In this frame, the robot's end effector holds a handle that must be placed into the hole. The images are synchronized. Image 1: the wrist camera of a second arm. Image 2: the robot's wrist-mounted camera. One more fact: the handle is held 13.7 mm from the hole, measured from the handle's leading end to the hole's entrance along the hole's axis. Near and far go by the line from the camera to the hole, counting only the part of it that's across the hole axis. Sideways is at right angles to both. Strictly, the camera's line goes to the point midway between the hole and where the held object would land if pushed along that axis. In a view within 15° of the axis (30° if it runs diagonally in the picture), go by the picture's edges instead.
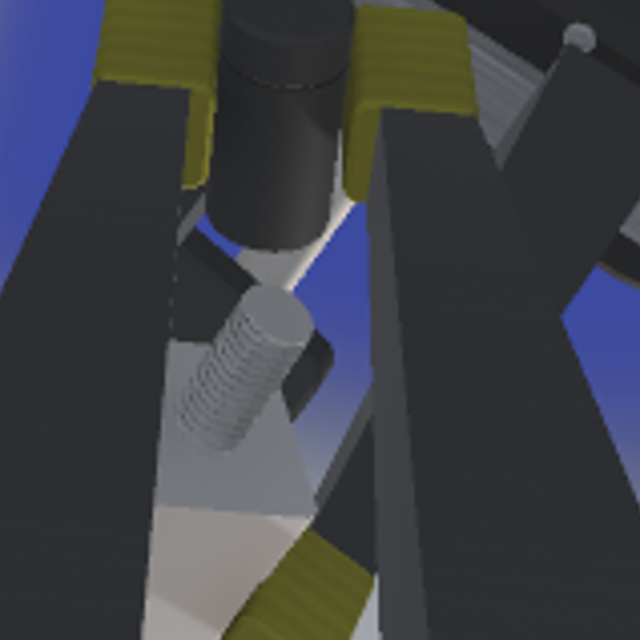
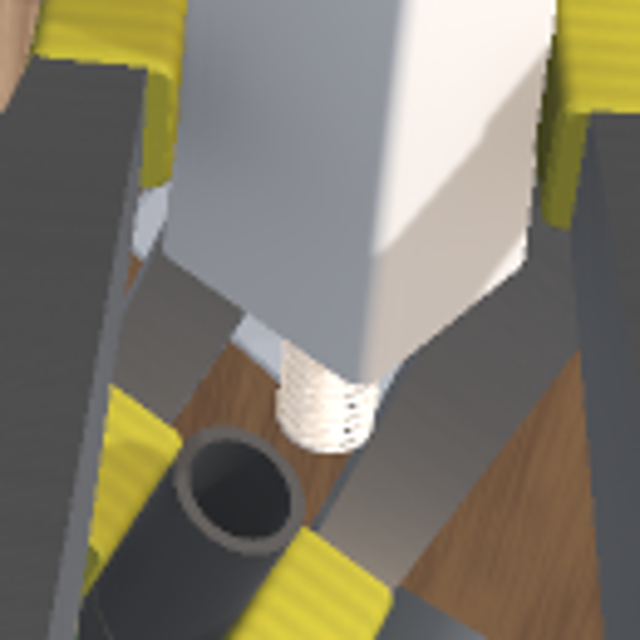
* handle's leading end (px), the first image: (279, 312)
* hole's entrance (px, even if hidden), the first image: (267, 209)
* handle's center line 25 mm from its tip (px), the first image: (178, 467)
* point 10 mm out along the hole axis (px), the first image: (258, 288)
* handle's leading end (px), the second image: (324, 419)
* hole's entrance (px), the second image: (240, 488)
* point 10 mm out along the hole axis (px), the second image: (286, 420)
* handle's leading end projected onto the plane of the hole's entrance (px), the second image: (259, 513)
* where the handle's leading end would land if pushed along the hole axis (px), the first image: (292, 205)

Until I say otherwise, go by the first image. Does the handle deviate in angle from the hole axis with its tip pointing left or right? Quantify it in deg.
right, 20°

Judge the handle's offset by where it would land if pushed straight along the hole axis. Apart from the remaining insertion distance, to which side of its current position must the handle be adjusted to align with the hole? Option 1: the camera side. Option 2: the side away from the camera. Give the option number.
1

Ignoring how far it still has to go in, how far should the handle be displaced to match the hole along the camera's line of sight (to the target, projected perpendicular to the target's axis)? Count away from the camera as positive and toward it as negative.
-1.0 mm

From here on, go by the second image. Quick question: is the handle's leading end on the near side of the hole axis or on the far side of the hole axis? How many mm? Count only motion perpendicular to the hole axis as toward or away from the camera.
near side, 0.8 mm
